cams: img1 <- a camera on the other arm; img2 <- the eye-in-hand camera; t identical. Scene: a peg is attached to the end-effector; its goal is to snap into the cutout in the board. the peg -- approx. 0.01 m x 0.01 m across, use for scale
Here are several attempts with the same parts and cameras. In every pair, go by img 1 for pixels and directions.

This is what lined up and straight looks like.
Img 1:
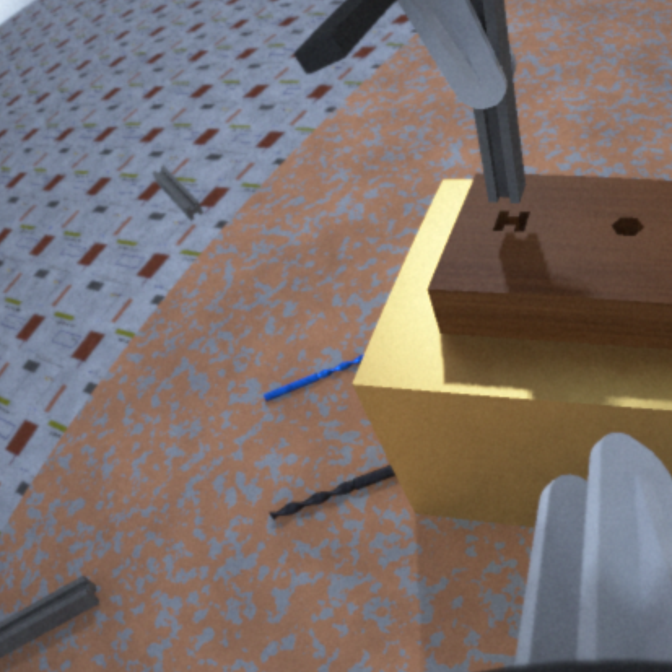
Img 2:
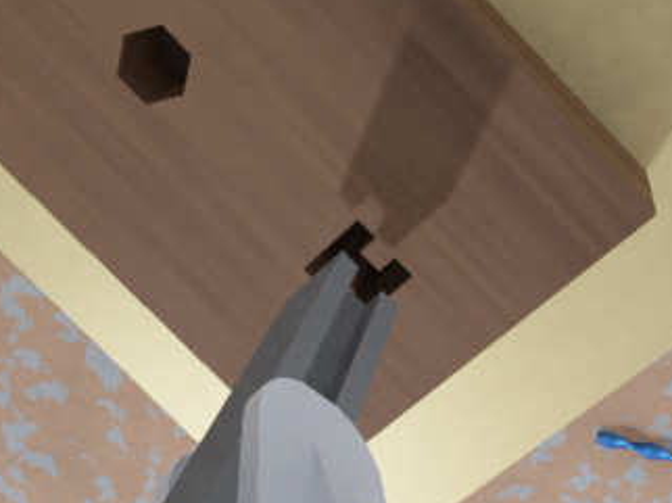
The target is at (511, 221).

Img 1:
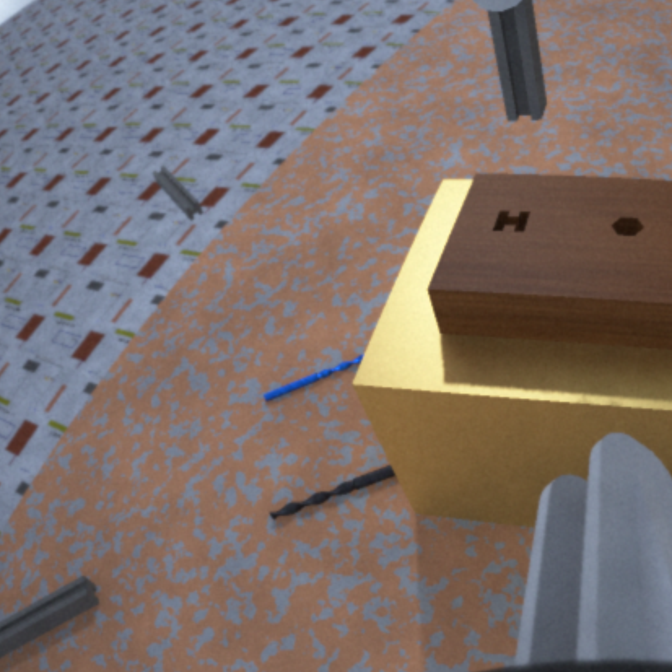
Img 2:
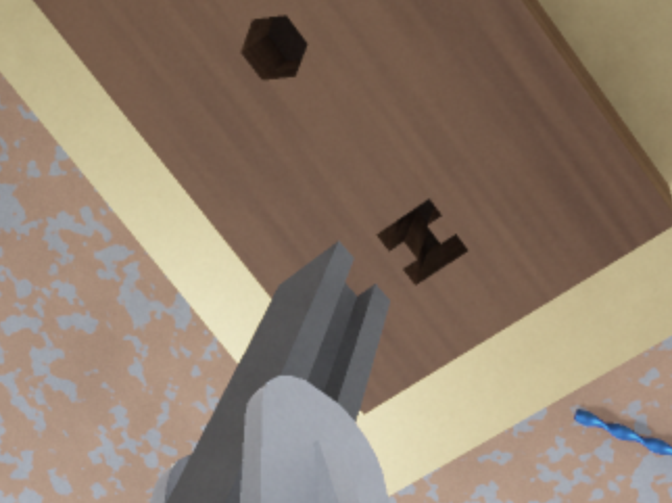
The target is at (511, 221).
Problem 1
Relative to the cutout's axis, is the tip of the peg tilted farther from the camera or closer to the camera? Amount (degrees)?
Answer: closer, 1°
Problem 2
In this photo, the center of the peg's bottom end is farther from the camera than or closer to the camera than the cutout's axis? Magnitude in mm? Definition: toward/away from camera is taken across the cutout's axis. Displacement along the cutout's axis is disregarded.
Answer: closer, 2 mm
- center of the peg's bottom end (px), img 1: (527, 111)

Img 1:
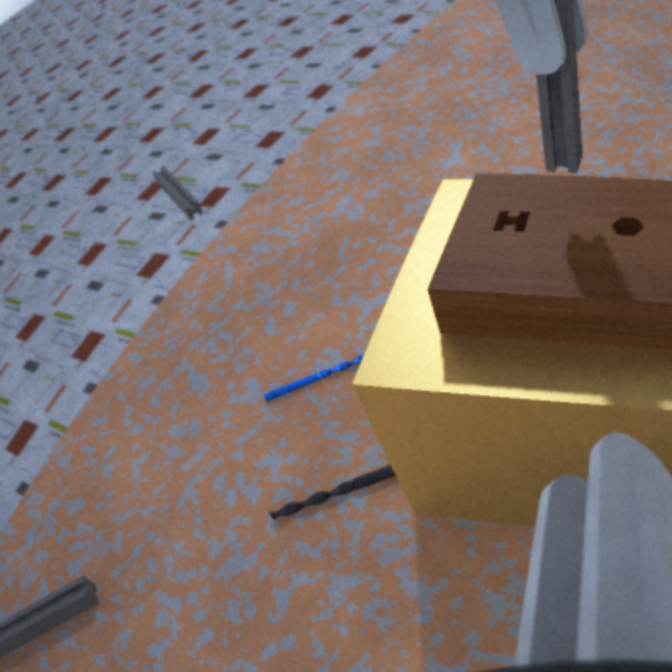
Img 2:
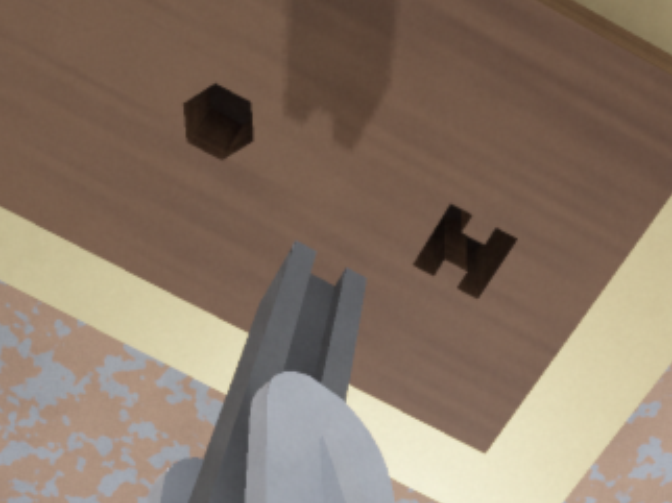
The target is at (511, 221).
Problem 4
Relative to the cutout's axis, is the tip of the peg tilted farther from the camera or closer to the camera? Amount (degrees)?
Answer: 0°
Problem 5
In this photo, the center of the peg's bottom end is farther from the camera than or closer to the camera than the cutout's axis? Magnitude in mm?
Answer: farther, 3 mm
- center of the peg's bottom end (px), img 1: (564, 163)

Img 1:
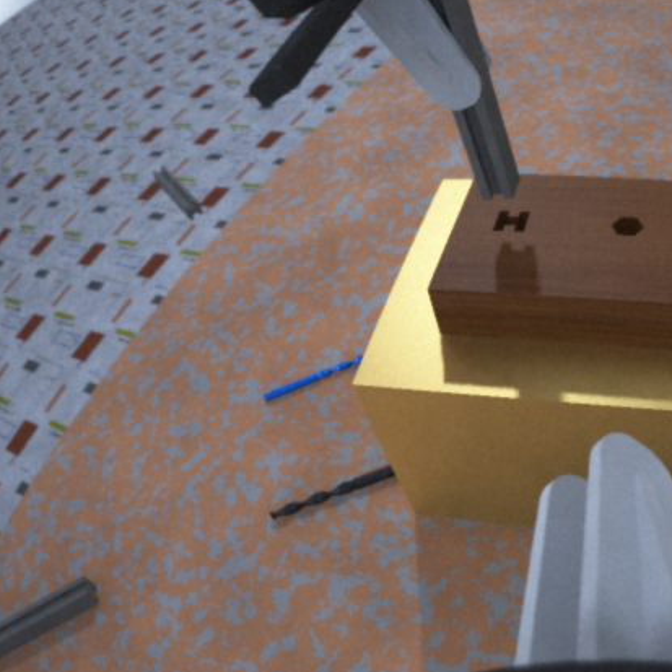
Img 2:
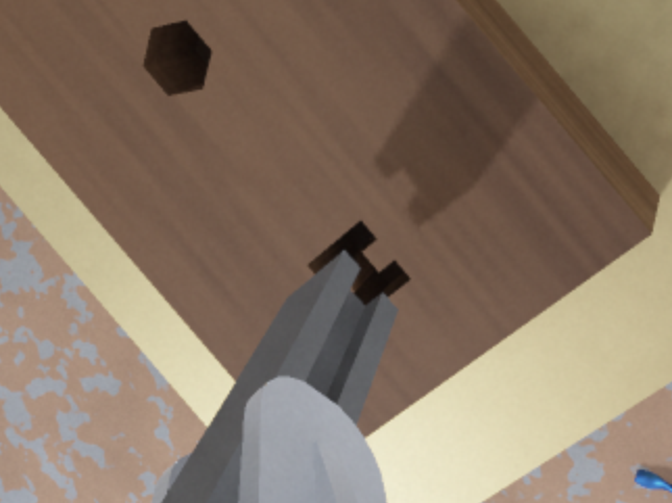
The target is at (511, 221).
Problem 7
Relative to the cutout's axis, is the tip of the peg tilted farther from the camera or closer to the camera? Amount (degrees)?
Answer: farther, 1°
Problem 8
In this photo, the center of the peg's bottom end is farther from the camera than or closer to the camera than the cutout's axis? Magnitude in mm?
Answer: closer, 2 mm
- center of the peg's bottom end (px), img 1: (501, 189)

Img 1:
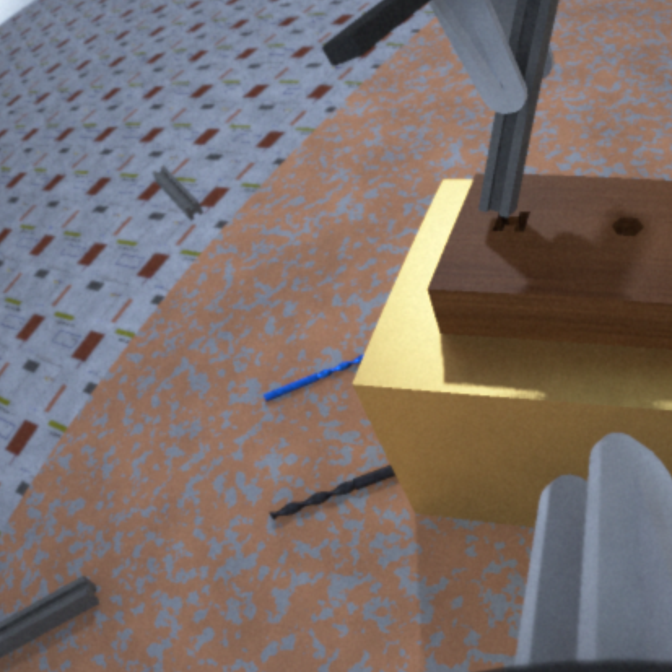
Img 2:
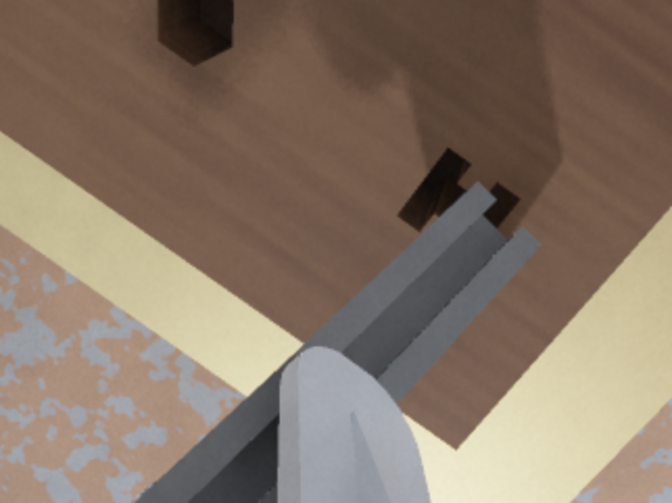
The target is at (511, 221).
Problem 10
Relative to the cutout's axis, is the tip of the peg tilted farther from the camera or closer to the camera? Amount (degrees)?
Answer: closer, 18°
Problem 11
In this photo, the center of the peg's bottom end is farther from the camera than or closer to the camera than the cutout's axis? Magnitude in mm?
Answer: farther, 1 mm
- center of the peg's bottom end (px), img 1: (497, 209)
